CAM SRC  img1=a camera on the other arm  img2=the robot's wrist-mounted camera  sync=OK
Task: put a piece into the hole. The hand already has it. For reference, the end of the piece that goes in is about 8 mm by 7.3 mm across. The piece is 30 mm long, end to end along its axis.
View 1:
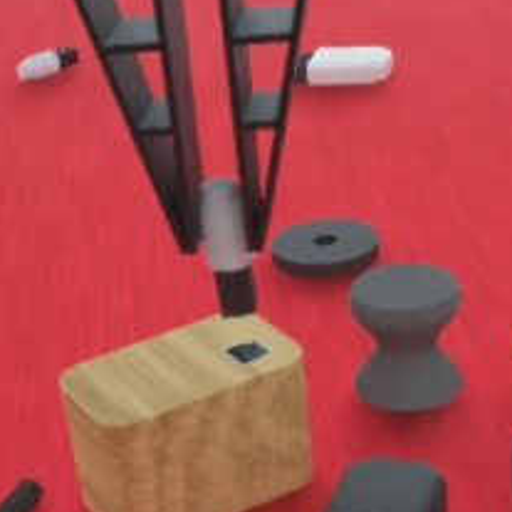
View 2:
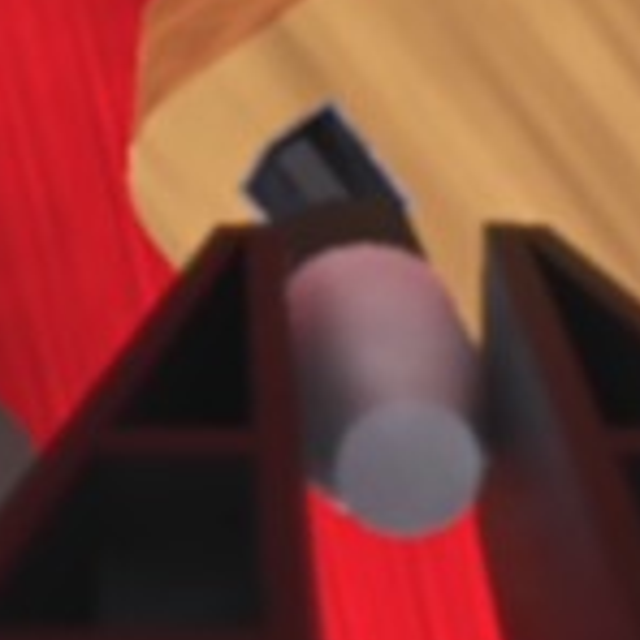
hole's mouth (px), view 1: (247, 352)
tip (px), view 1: (240, 308)
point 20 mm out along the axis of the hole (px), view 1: (238, 271)
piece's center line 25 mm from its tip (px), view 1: (222, 205)
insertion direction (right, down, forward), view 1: [0.11, 0.84, 0.53]
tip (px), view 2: (339, 260)
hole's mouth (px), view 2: (319, 188)
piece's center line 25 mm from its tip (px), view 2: (394, 427)
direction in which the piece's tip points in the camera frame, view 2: [-0.05, -0.21, 0.98]
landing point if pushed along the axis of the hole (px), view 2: (329, 200)
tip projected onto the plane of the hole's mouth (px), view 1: (245, 350)
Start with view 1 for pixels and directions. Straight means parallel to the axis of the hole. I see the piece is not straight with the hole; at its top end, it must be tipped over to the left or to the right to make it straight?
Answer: It must be tipped to the right.
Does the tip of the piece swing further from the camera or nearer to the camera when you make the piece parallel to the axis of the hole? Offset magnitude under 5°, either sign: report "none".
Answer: none
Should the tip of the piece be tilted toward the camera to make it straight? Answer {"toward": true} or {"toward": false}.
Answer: {"toward": true}
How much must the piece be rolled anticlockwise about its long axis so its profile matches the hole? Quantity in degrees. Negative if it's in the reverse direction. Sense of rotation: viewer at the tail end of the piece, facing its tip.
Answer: 37
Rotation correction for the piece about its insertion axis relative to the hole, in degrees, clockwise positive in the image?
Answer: -37
